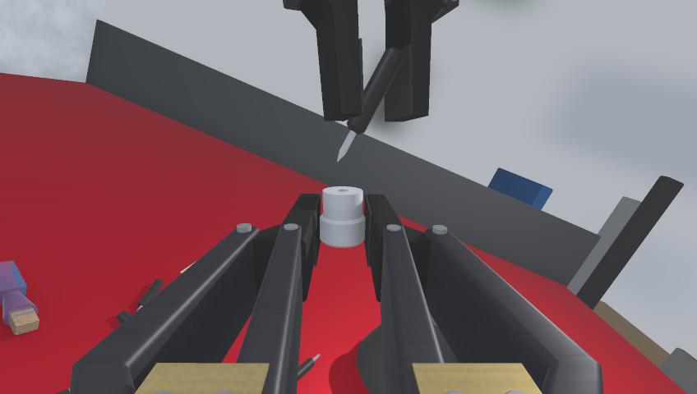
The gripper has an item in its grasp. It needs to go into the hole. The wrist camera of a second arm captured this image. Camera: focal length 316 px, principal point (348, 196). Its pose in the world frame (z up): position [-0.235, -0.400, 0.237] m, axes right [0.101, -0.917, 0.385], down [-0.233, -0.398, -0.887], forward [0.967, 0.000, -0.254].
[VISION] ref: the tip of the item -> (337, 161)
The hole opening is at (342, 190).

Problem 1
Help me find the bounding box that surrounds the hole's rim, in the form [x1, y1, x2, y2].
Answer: [337, 189, 348, 191]

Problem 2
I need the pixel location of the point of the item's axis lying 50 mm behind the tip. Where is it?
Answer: (391, 60)

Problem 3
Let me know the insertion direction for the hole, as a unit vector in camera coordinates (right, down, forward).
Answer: [-0.01, 0.97, 0.24]

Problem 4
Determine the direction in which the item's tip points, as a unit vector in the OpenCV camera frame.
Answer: [-0.47, 0.88, 0.02]

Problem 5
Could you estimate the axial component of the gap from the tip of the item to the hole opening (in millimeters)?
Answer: 13.1 mm

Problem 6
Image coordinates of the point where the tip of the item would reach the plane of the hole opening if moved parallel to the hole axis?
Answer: (337, 190)

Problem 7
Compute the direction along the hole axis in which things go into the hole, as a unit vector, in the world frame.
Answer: [0.00, -0.37, -0.93]

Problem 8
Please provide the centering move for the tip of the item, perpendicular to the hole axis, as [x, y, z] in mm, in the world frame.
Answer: [1.4, -2.2, 0.9]

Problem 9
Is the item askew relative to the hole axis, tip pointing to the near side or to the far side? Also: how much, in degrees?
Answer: near side, 11.2 degrees

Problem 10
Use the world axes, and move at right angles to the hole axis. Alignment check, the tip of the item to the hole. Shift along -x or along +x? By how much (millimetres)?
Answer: +x, 1.4 mm

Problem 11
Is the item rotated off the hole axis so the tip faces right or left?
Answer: left

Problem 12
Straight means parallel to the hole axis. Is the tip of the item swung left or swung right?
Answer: It's swung left.

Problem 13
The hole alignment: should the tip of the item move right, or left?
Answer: right

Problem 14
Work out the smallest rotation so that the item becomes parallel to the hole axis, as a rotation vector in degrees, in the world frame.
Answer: [-26, -13, 5]
